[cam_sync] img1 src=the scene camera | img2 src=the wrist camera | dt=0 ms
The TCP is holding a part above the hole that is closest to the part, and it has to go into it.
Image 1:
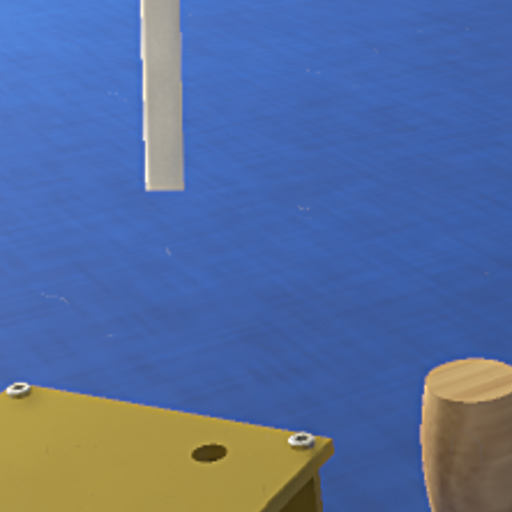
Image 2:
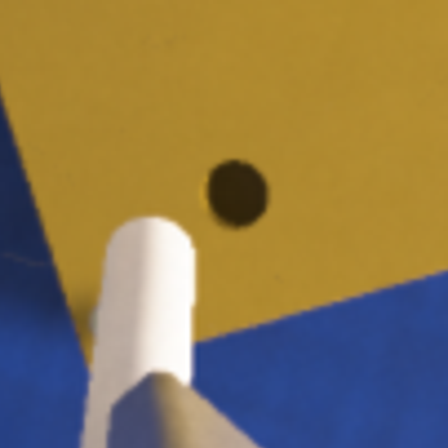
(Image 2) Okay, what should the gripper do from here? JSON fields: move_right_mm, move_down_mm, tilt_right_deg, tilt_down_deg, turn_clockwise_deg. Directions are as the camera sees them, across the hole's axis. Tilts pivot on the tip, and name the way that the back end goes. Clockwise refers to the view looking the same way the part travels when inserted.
{"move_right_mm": -2.0, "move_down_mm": 0.9, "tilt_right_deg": -9, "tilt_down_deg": -15, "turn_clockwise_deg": 0}
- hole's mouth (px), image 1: [209, 453]
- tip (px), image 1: [165, 189]
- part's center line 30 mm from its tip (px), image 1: [161, 49]
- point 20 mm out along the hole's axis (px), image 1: [199, 379]
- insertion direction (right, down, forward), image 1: [0.03, 0.89, 0.46]
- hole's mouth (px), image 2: [234, 195]
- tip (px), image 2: [149, 257]
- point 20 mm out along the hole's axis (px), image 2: [208, 212]
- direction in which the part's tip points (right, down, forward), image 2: [-0.06, -0.40, 0.91]
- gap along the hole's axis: 67 mm
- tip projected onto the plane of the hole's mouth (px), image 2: [250, 187]
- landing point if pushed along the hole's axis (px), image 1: [201, 452]
